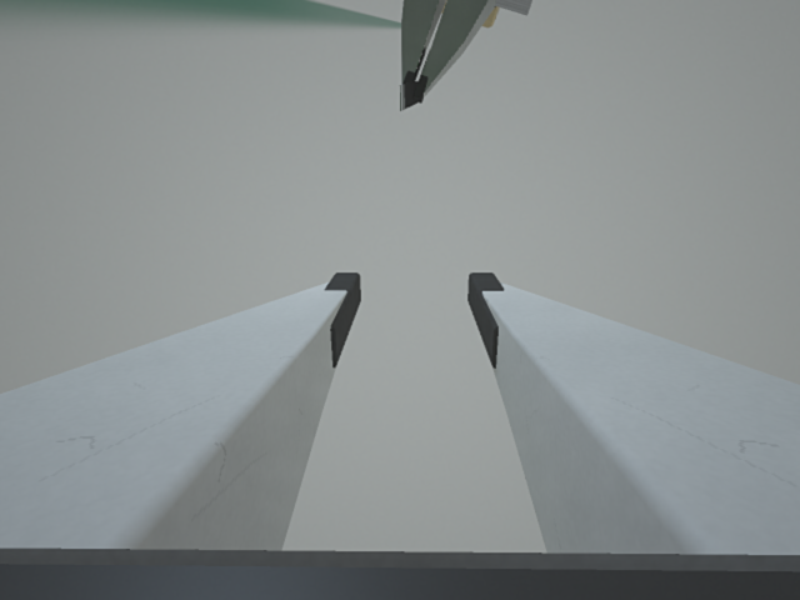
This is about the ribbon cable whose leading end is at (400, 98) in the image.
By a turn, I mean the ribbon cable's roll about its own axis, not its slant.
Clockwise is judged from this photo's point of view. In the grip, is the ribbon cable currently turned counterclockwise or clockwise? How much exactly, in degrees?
counterclockwise, 16°
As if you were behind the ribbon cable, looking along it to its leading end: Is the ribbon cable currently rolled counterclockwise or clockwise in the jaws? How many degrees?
clockwise, 16°
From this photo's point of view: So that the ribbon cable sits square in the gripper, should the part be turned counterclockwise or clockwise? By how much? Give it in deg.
clockwise, 16°
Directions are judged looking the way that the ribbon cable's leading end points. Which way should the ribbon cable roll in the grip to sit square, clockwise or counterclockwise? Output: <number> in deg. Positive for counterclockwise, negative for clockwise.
16
